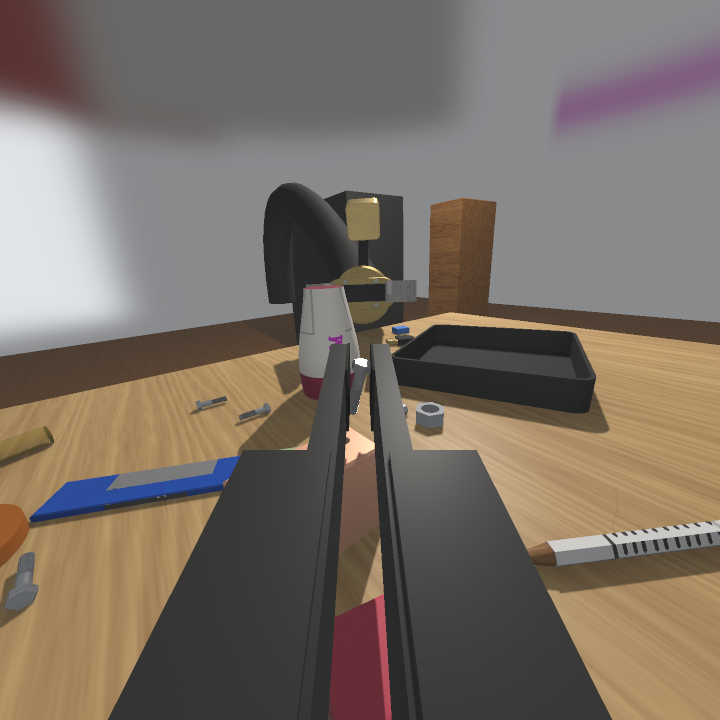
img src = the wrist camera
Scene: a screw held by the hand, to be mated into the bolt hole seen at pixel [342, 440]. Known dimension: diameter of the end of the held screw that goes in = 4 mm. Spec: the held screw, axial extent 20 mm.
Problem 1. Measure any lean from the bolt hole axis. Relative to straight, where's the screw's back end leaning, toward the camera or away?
It's leaning toward the camera.
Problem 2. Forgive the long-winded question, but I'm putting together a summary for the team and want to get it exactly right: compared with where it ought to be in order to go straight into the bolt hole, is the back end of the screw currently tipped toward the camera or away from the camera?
Toward
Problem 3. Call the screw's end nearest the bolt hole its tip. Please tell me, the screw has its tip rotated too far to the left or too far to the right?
Too far to the left.
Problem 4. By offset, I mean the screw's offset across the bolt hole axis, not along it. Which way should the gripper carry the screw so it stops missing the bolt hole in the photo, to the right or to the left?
It should carry it to the left.
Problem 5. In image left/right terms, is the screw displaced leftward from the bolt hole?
No
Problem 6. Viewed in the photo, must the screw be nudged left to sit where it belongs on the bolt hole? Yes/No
Yes
